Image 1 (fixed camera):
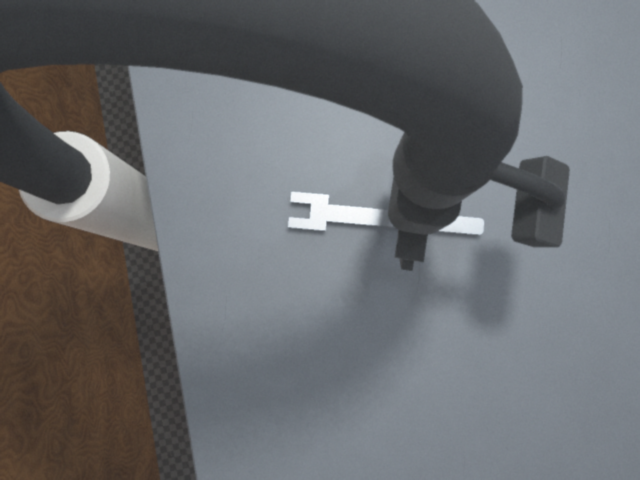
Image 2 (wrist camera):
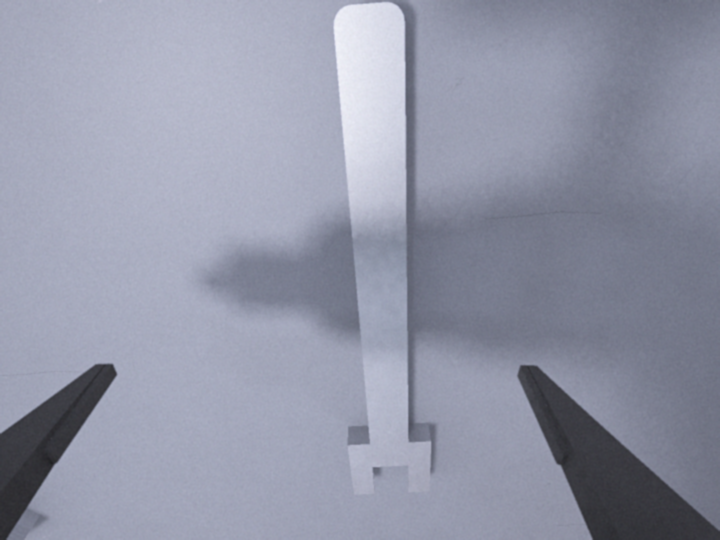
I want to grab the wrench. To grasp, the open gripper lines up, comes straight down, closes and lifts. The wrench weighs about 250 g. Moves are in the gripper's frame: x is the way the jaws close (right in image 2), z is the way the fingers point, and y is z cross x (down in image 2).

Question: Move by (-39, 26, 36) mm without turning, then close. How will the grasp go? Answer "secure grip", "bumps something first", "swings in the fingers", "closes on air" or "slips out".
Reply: bumps something first
